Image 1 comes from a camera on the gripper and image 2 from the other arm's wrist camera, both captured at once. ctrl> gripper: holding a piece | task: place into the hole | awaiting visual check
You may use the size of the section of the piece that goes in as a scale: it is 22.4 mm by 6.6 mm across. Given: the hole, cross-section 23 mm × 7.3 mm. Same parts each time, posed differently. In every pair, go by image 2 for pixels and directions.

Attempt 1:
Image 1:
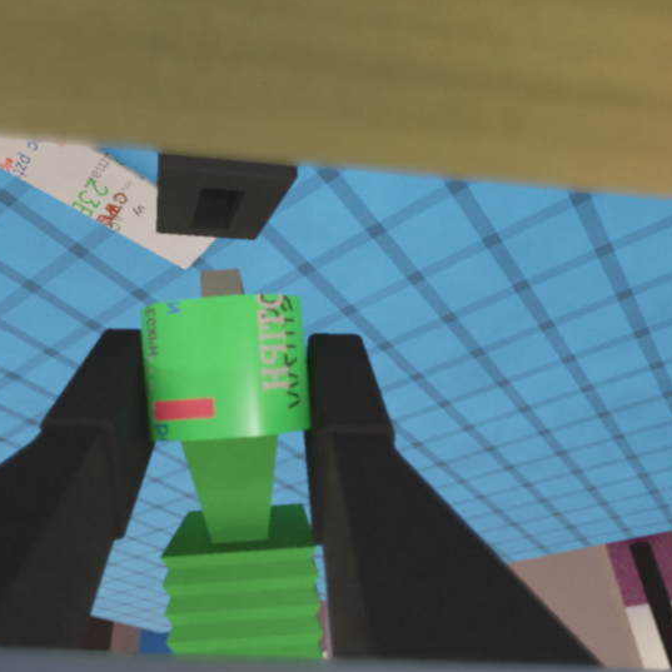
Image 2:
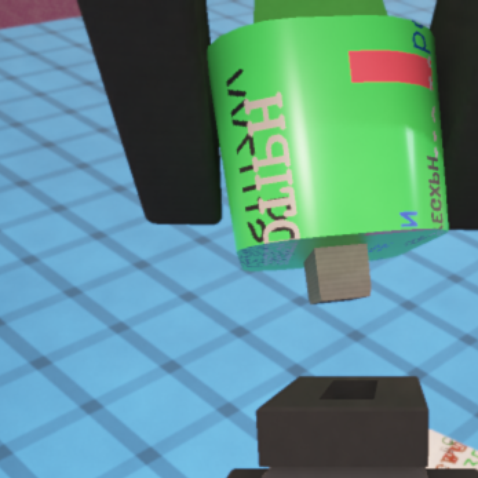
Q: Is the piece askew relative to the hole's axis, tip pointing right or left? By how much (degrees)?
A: 6° right

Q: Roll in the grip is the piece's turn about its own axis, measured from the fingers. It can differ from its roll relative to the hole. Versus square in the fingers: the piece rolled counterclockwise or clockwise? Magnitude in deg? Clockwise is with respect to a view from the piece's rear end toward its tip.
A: 0°

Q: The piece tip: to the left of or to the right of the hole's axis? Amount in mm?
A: 1.8 mm left

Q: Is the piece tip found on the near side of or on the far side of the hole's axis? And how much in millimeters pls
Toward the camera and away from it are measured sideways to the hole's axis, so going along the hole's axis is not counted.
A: 0.7 mm to the far side

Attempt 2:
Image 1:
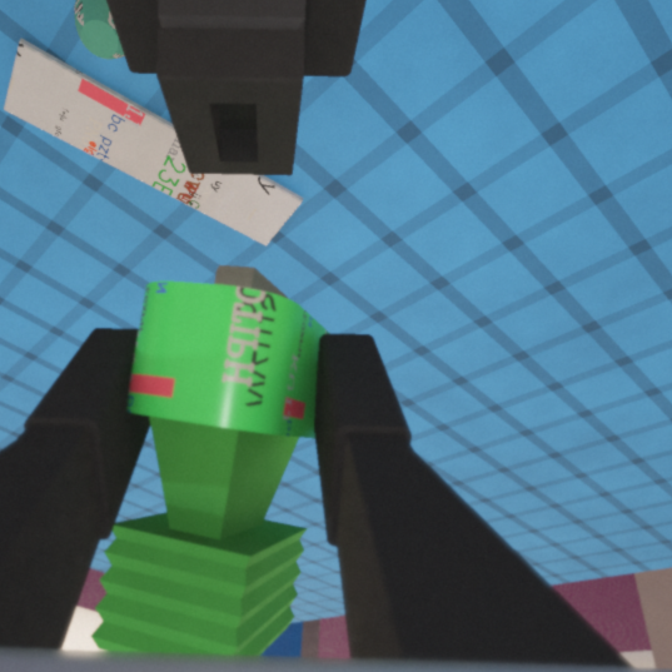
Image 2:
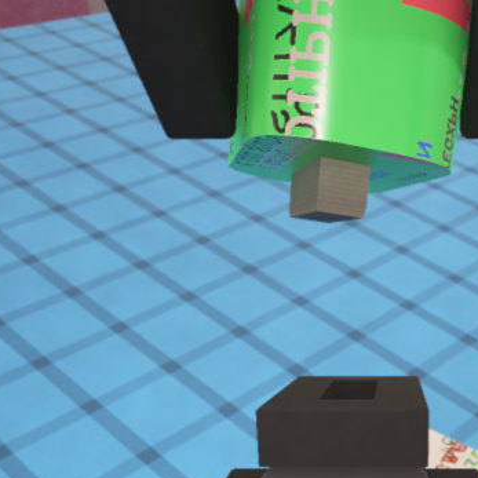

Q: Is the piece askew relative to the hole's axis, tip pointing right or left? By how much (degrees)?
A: 7° left

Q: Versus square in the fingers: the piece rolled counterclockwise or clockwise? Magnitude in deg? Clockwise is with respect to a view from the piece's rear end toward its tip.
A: 18° counterclockwise

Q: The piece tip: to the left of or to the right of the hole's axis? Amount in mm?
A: 3.6 mm left

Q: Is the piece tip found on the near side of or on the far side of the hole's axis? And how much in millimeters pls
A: 6.6 mm to the far side

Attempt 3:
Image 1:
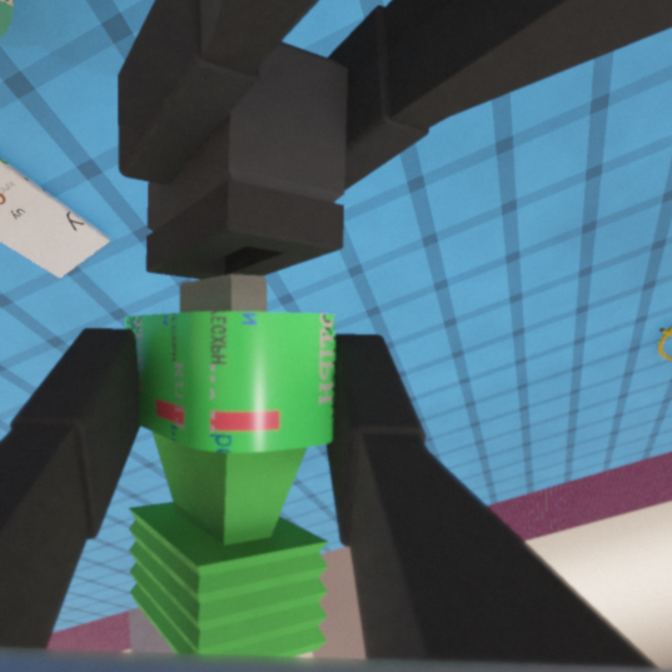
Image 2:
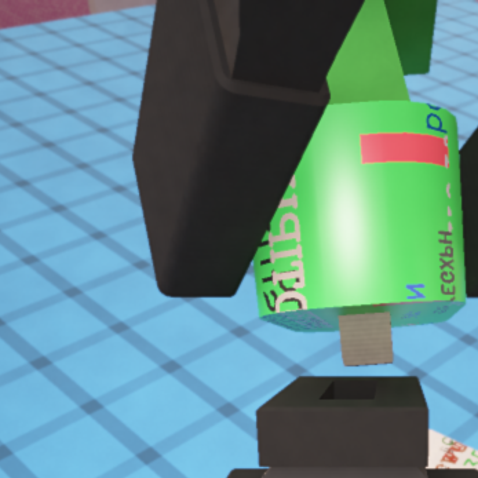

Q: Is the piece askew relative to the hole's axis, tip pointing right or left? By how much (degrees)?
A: 4° right

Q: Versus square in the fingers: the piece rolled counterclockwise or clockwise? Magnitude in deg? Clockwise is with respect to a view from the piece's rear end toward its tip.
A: 30° clockwise

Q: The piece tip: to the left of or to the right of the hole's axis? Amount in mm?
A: 2.9 mm right

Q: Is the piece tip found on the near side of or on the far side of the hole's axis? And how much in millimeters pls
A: 0.3 mm to the near side

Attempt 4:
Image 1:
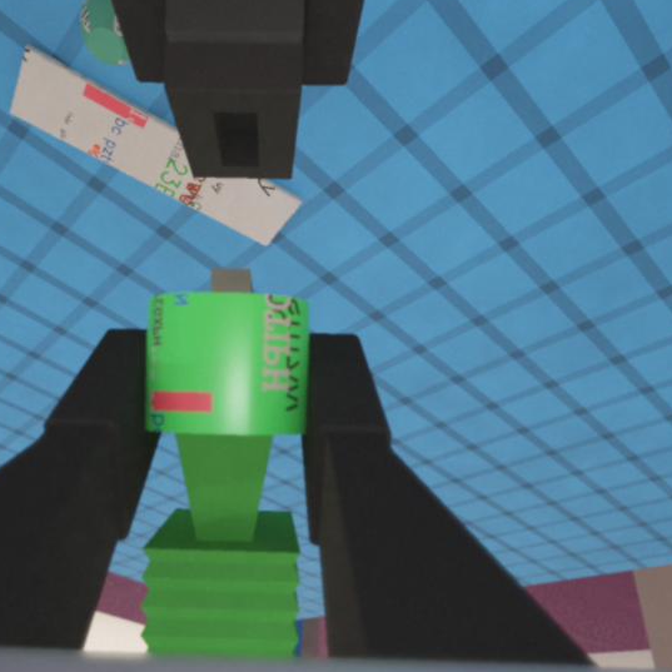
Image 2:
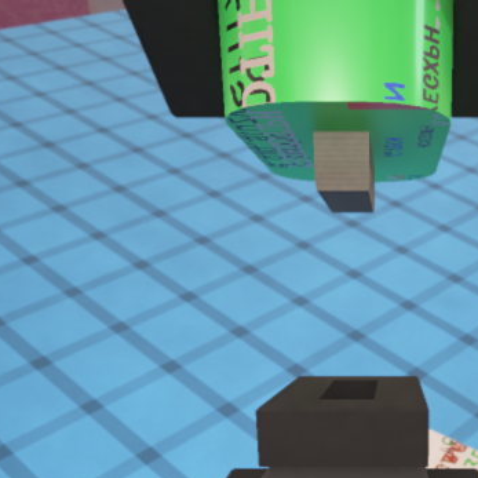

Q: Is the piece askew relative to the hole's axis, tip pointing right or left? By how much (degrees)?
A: 0°

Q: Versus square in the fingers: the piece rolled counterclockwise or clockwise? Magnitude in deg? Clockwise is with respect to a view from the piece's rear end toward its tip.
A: 0°

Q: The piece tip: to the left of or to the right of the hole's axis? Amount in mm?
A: 0.0 mm

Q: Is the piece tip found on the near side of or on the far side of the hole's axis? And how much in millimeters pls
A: 0.0 mm

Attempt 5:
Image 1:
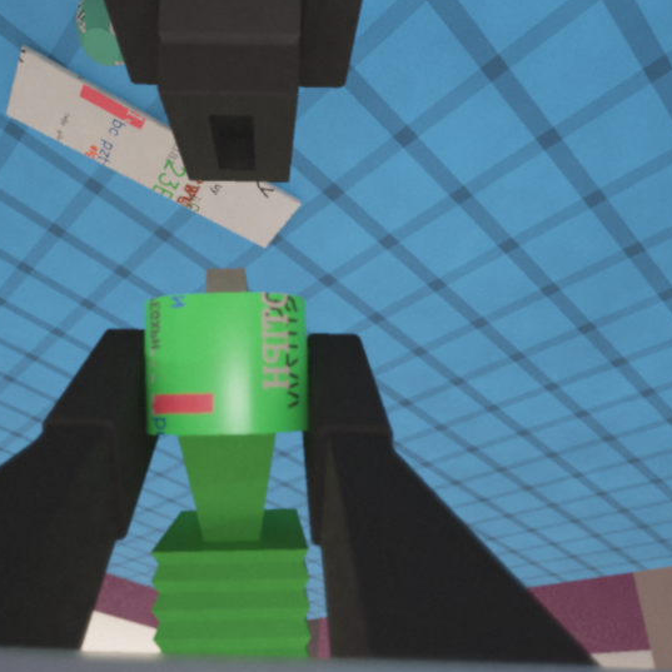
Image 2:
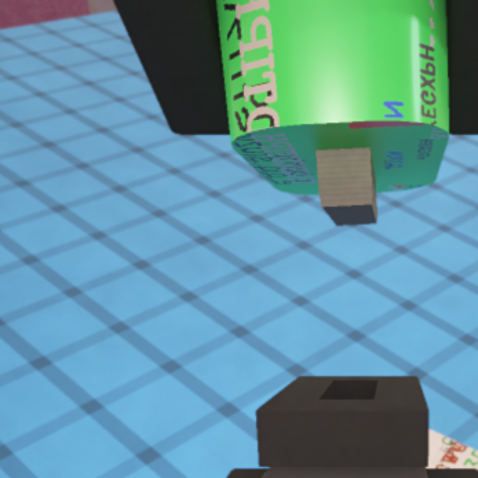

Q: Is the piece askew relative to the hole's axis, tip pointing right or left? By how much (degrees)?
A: 3° right

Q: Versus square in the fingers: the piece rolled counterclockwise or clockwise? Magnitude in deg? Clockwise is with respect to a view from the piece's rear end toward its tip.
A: 0°

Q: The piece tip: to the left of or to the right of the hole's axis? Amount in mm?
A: 0.5 mm right

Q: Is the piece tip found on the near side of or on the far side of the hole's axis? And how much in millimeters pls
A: 2.0 mm to the far side

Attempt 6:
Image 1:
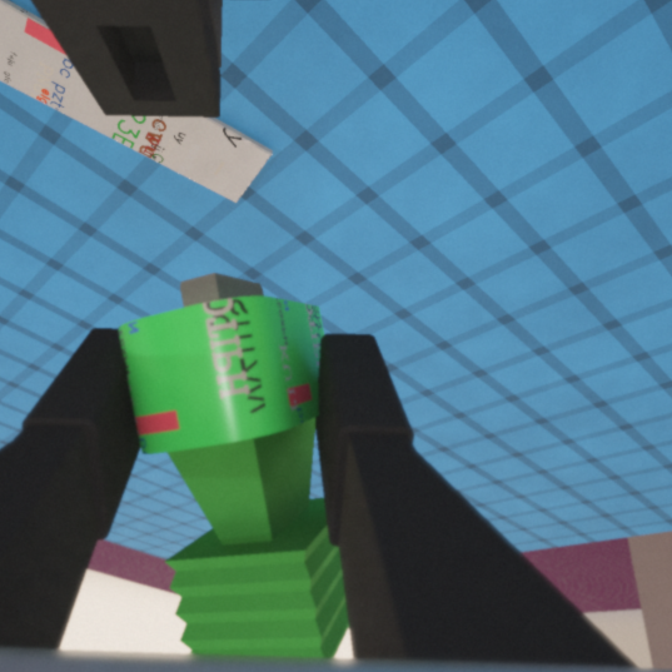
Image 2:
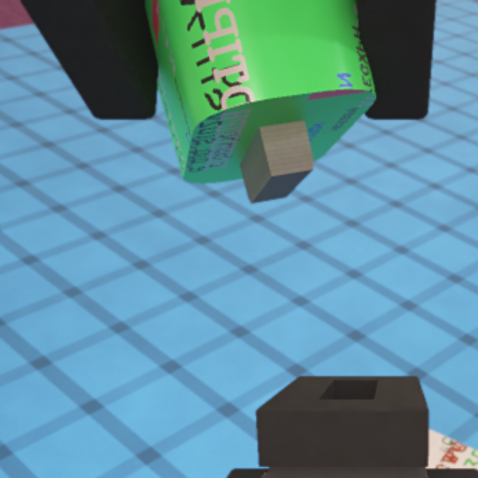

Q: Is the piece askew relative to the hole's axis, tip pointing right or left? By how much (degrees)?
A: 12° right

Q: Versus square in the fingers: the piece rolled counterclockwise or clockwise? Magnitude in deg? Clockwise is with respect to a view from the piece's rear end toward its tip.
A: 20° counterclockwise

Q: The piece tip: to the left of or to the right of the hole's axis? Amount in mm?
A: 10.0 mm left

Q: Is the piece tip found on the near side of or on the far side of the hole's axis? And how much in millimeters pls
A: 17.9 mm to the far side
